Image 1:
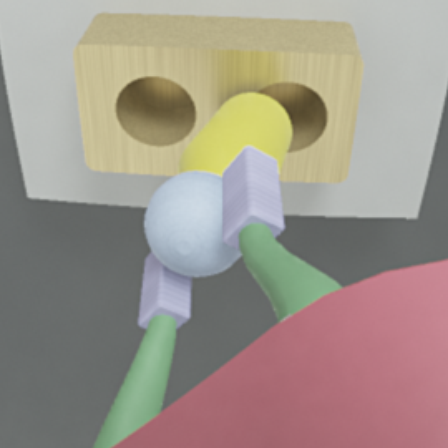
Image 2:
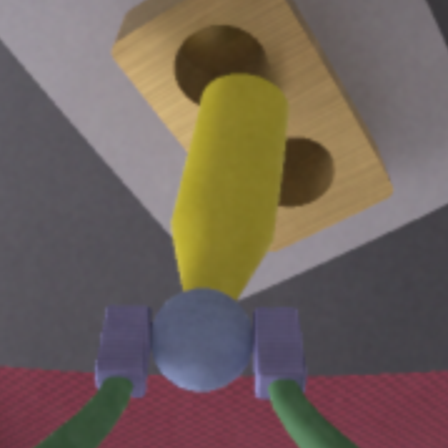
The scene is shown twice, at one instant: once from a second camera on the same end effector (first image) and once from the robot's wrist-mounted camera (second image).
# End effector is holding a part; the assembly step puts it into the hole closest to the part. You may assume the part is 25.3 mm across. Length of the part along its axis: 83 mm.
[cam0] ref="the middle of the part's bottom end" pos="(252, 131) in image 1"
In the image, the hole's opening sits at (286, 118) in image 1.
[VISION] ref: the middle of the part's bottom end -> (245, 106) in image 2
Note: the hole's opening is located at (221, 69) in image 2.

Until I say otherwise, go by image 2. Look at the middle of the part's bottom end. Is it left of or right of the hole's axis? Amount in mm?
Right, 6.4 mm

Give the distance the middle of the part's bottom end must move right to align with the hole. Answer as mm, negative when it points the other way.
-6.4

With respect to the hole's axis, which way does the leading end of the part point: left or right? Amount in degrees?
Right, 10°

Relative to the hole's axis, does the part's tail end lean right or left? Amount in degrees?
Left, 10°

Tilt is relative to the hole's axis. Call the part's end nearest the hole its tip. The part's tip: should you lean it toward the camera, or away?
away

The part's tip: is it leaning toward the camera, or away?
toward

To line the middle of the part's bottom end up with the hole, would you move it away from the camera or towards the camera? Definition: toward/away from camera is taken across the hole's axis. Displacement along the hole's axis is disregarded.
Towards

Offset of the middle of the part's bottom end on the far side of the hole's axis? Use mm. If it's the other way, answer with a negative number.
8.9

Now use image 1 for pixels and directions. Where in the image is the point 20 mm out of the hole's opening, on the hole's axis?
(287, 153)

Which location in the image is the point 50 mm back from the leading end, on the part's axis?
(219, 187)

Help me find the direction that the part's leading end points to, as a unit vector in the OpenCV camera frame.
[0.21, -0.20, 0.96]

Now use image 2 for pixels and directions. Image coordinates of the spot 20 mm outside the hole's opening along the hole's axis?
(221, 102)

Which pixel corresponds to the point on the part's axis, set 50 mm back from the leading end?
(217, 256)

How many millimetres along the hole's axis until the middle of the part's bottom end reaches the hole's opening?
6.6 mm

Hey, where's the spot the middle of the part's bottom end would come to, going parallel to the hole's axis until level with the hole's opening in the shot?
(244, 95)

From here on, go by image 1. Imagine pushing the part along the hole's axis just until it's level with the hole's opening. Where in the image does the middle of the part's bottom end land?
(253, 120)

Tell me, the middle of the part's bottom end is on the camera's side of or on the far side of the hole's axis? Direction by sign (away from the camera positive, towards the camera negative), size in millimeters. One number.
0.7

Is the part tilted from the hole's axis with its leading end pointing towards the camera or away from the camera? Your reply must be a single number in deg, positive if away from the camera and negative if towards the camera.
17

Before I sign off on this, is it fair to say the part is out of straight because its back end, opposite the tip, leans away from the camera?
No
